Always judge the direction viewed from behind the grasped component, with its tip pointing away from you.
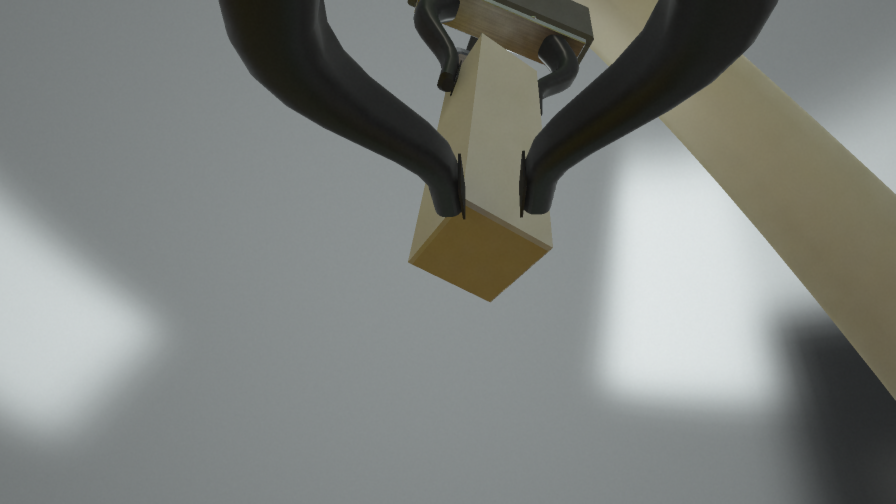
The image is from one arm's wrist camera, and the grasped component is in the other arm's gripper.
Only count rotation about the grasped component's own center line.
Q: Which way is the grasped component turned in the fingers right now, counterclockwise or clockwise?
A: counterclockwise
